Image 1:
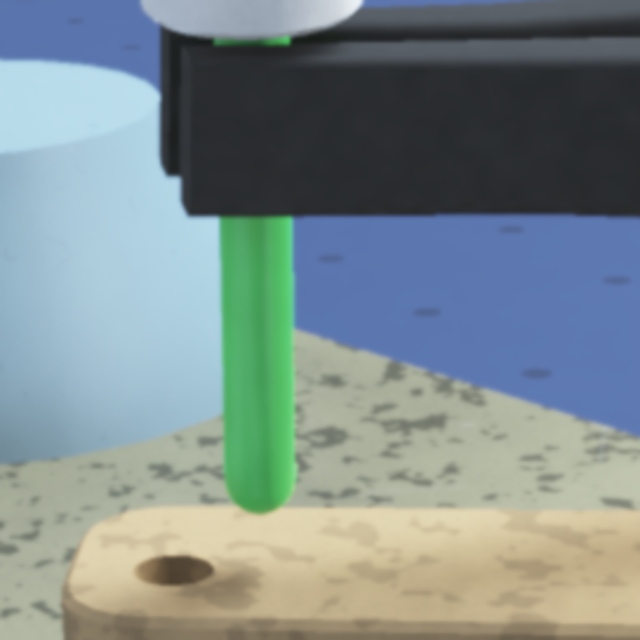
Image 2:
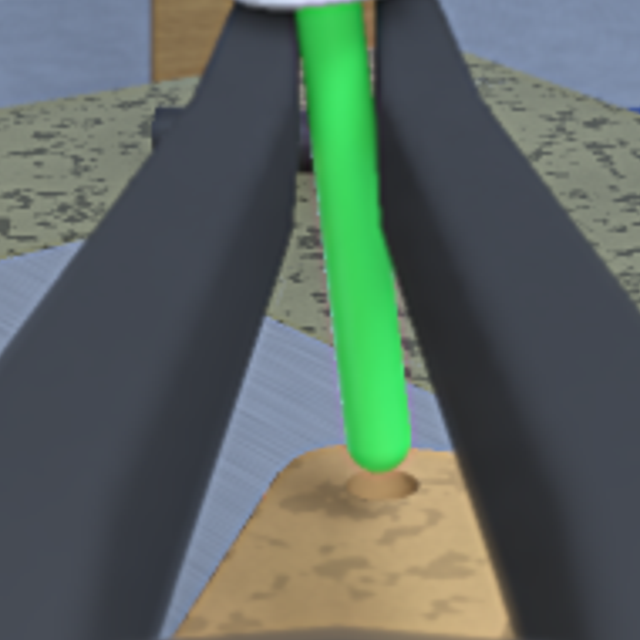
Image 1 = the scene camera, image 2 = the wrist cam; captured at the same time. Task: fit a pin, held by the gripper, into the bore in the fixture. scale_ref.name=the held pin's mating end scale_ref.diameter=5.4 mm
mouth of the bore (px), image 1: [173, 570]
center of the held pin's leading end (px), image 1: [260, 510]
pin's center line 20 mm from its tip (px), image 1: [255, 268]
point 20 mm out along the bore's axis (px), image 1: [163, 321]
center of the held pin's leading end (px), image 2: [382, 469]
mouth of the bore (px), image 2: [382, 484]
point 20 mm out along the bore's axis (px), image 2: [382, 255]
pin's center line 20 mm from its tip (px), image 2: [354, 232]
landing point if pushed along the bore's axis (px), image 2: [382, 521]
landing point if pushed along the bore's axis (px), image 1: [261, 563]
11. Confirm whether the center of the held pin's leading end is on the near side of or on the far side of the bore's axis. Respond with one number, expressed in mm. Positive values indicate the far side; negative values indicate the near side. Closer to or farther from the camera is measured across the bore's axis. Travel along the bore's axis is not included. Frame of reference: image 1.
0.7
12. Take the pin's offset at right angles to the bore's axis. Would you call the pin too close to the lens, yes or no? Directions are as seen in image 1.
No
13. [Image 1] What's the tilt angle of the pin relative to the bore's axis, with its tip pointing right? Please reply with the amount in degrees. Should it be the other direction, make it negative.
-1
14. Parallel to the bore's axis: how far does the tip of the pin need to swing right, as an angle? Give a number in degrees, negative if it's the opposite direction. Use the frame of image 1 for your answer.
1
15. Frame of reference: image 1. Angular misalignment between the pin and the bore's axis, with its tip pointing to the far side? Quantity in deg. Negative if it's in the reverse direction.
6
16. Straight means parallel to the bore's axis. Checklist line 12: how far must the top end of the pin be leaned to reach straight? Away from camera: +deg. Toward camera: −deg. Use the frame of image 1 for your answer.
6°
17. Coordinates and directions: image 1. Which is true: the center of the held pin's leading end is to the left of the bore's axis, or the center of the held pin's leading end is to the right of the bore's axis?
right
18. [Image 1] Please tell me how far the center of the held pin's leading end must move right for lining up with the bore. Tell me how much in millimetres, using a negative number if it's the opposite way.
-6.8
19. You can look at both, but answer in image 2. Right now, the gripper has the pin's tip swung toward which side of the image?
Right
